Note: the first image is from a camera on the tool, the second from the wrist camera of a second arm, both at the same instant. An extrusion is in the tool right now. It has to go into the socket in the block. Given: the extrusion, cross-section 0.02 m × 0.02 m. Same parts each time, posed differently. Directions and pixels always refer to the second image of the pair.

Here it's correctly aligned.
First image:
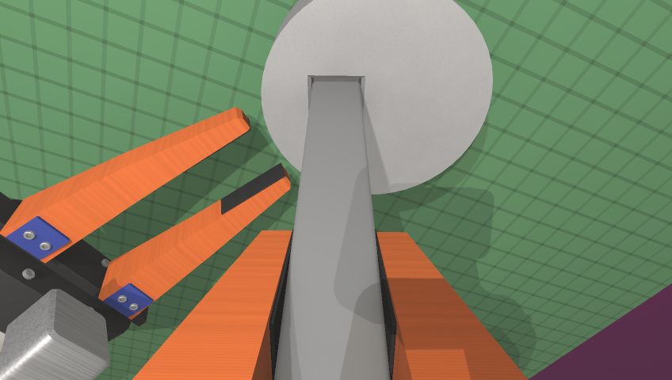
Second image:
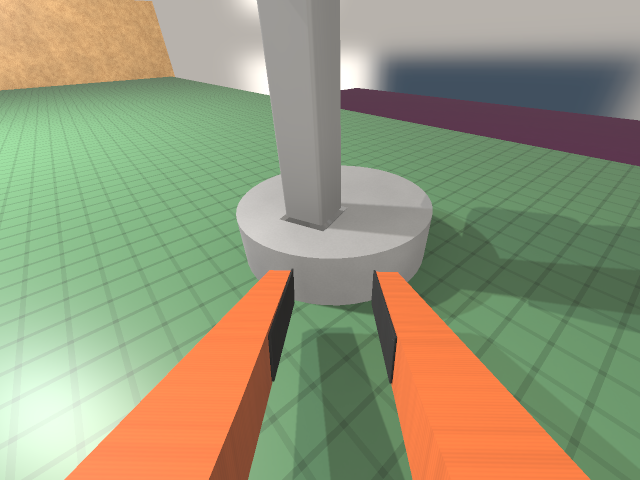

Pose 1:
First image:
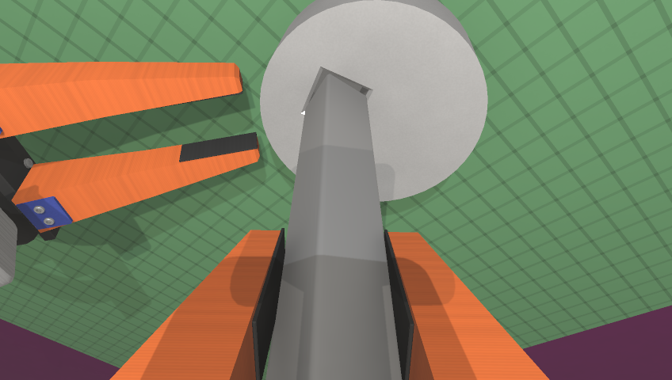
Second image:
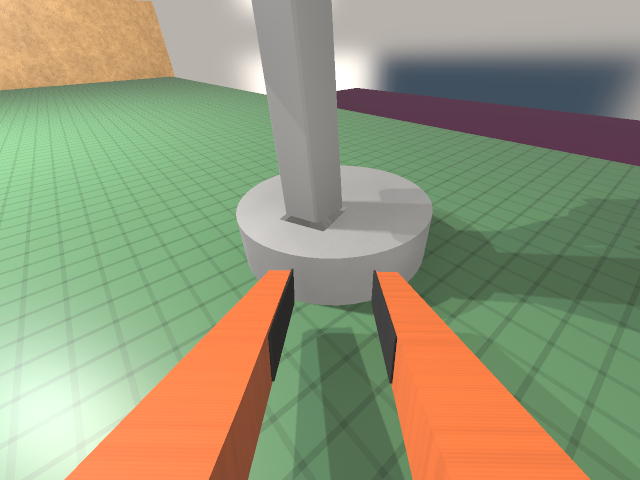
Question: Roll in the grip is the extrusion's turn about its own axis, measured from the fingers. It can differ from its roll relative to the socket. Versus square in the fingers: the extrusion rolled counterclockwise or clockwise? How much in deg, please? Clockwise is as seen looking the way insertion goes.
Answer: 32° clockwise
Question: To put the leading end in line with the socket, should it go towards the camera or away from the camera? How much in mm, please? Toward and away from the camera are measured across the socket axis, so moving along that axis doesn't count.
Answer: 0.0 mm
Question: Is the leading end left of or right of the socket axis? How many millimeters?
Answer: 0.1 mm right
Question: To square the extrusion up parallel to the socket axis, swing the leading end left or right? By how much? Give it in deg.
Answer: 2° left
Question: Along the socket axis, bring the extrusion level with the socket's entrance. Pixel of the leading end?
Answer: [314, 213]

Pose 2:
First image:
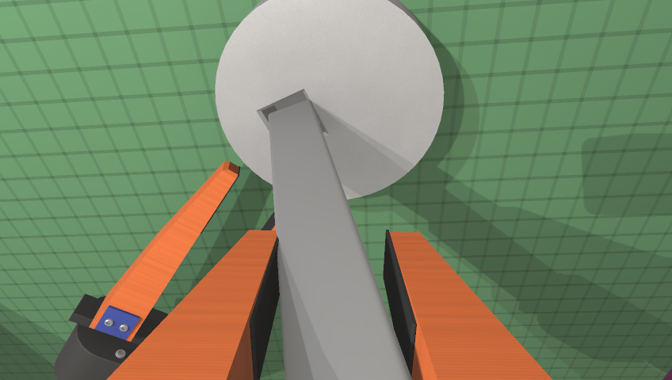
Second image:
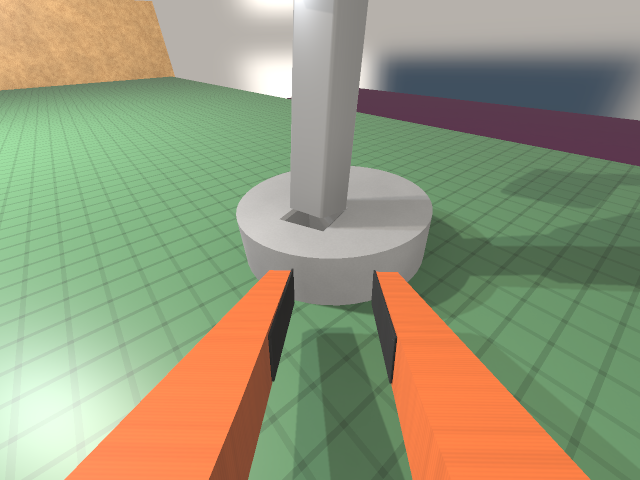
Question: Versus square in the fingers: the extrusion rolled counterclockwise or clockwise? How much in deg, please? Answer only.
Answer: 18° counterclockwise
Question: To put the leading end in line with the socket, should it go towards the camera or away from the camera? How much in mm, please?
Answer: 0.4 mm towards
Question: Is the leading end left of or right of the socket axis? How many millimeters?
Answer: 1.9 mm right
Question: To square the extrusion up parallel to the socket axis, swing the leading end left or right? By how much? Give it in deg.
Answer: 7° right
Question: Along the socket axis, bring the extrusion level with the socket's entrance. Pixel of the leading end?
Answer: [318, 212]

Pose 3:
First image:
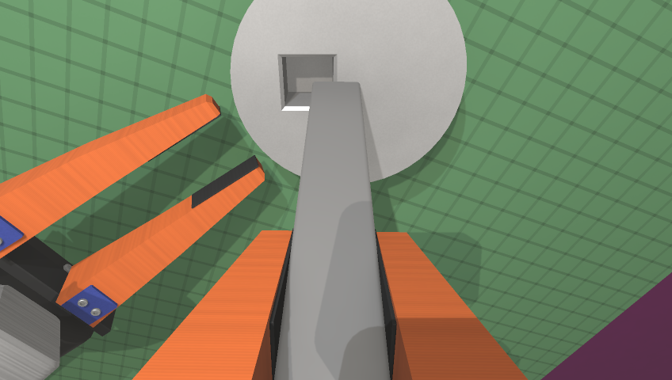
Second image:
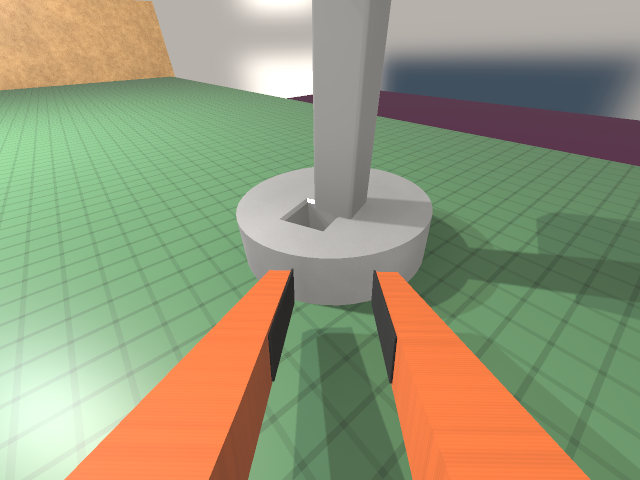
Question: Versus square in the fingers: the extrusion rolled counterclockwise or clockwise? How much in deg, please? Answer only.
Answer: 0°
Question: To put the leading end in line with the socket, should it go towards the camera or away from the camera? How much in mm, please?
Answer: 6.0 mm towards
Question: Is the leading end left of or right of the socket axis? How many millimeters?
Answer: 13.1 mm right
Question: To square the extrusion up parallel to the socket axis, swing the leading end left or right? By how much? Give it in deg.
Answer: 3° right
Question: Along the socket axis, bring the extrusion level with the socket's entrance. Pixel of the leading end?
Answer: [341, 206]

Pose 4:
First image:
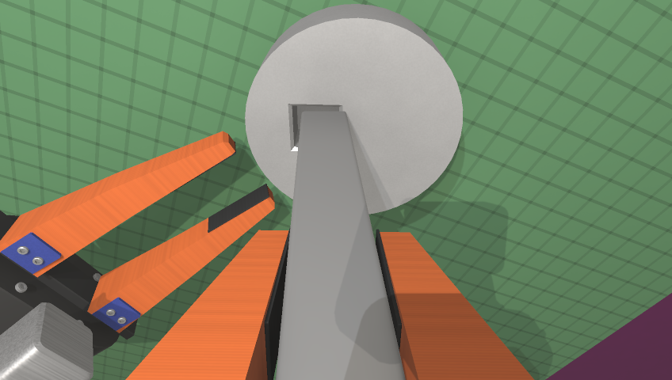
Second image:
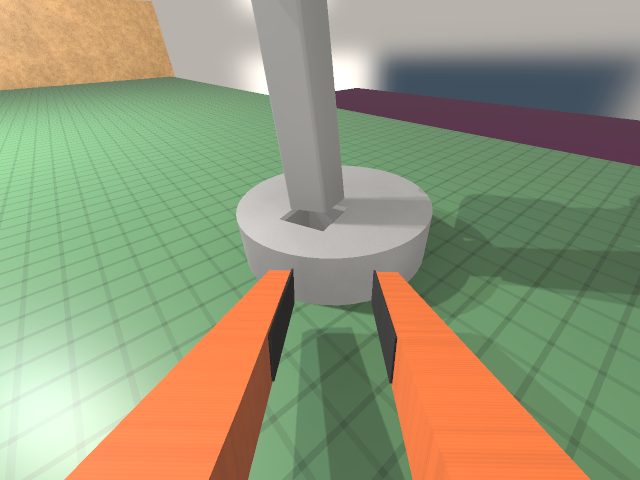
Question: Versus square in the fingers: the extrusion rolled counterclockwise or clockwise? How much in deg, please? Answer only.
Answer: 0°
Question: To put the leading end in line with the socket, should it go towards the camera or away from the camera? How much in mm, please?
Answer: 3.5 mm towards
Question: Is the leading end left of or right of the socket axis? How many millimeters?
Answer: 2.0 mm right
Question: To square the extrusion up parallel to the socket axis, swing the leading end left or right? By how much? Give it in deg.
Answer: 4° left
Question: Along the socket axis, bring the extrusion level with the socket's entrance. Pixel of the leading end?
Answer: [318, 209]

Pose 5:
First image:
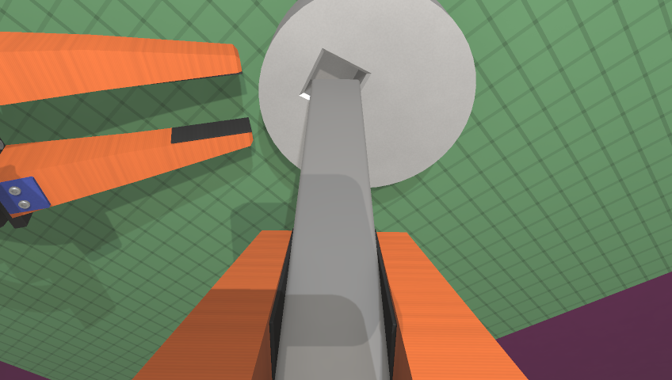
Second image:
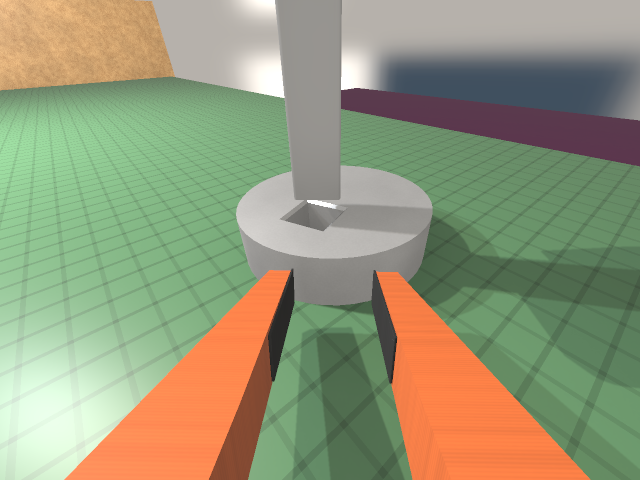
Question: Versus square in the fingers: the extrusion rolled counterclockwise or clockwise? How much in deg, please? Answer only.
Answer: 0°
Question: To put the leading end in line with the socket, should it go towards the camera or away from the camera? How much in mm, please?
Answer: 0.3 mm towards
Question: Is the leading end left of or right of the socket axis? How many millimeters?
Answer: 2.6 mm right
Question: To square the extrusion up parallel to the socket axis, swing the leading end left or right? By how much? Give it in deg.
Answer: 1° right
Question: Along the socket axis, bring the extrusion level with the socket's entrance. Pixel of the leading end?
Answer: [319, 212]
